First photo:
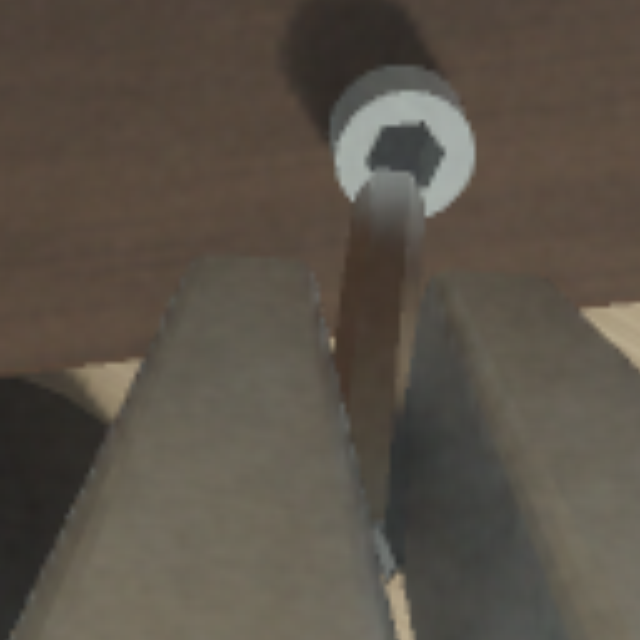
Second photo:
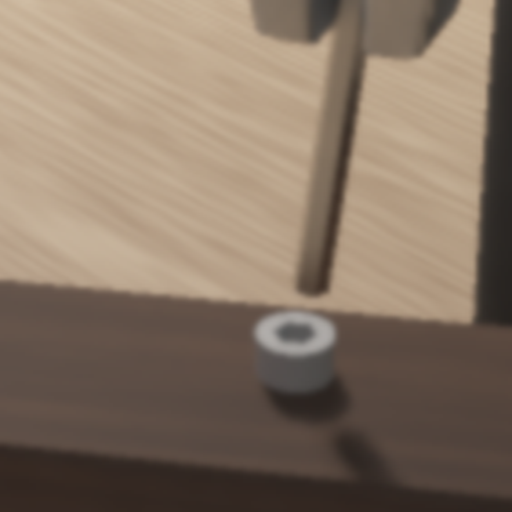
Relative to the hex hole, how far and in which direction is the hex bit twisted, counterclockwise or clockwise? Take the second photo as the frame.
It's twisted 12° clockwise.
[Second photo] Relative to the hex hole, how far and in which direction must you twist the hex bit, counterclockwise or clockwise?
Twist it 12° counterclockwise.
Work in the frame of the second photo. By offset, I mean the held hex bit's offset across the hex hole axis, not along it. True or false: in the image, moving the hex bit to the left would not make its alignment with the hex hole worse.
True
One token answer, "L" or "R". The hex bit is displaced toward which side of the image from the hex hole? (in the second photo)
R
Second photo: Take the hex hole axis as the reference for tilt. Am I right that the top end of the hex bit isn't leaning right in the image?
No
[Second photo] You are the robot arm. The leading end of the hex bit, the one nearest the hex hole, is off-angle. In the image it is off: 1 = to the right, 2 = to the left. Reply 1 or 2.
2
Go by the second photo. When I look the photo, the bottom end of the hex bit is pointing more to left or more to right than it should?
left
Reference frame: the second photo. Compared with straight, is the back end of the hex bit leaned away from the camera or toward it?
Toward the camera
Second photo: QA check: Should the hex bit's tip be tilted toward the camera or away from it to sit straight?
The tip should be tilted 5° toward the camera.
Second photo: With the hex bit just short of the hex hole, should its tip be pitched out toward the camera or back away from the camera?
Out toward the camera
